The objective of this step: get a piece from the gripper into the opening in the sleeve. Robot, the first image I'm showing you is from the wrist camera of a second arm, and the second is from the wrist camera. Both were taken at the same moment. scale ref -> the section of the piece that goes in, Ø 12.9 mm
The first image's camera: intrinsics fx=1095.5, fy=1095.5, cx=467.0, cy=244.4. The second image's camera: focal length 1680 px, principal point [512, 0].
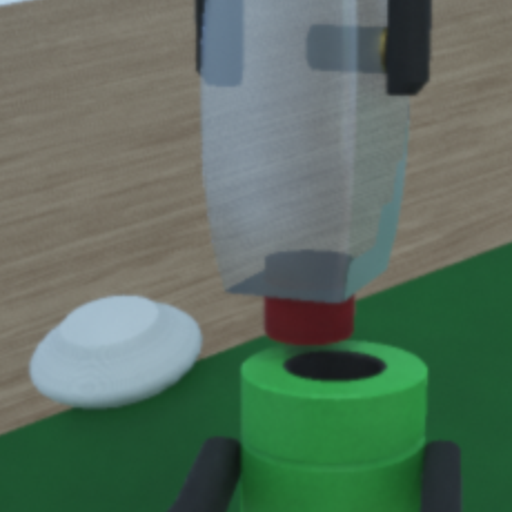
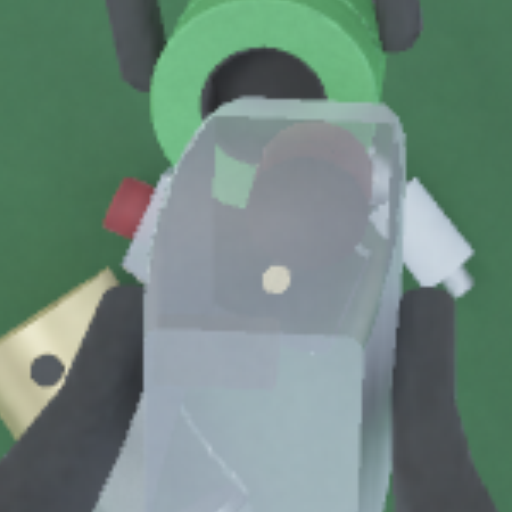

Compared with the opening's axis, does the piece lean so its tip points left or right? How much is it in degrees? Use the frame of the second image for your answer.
0.0 degrees
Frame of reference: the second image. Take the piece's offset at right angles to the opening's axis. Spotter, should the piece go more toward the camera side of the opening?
Yes
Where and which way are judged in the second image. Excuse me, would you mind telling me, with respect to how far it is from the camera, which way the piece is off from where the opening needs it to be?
Too far from the camera
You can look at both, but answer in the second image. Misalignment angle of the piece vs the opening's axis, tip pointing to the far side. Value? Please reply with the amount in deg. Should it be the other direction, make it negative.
0.0
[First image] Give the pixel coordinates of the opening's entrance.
[335, 365]
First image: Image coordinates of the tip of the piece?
[309, 333]
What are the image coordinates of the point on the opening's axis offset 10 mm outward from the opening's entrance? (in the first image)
[336, 295]
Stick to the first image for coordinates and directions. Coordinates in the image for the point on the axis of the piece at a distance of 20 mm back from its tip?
[311, 196]
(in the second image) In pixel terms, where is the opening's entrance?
[264, 107]
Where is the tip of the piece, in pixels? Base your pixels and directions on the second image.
[316, 172]
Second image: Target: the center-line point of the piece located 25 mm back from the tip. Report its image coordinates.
[294, 273]
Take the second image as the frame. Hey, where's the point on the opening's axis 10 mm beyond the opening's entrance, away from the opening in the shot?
[253, 141]
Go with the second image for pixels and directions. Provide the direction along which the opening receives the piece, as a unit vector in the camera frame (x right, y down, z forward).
[-0.02, -0.30, 0.96]
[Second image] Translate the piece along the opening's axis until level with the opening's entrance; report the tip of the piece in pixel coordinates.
[318, 164]
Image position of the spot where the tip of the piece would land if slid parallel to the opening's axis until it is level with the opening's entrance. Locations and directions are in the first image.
[309, 348]
